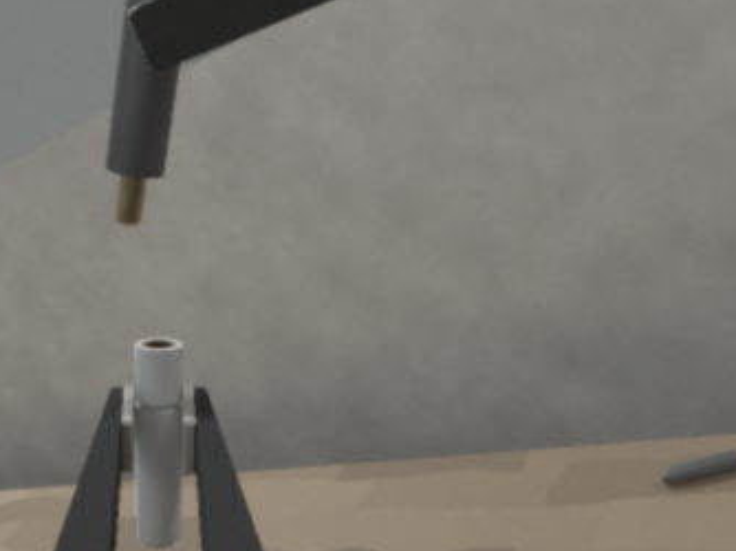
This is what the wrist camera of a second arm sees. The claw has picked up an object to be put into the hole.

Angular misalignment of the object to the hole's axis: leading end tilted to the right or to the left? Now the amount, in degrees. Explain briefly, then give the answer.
Leading end at [127, 223]
30 mm back along its center line: [147, 73]
If it were straight, that would be at [126, 70]
The difference has a component of 21.8 px to the right
At about 5.17 px/mm, that's 21.8 / 5.17 = 4.2 mm
Its rear end leans asin(4.2 / 30) = 8° that way, so its leading end points to the left
Answer: Left, 8°
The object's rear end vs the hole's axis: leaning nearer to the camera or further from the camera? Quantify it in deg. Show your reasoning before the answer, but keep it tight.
If it were straight, the object would be seen about 82° from end-on
It's seen about 73° from end-on
Its rear end leans 82 - 73 = 9° nearer to the camera, so its leading end points further from the camera
Answer: Nearer, 9°
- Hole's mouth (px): [158, 344]
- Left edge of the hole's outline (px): [144, 344]
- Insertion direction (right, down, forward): [0.00, 0.97, 0.25]
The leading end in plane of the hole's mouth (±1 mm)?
No
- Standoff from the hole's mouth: 25.8 mm
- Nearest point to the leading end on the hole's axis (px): [158, 223]
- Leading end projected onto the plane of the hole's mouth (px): [128, 344]
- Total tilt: 12°
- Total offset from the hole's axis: 6.4 mm
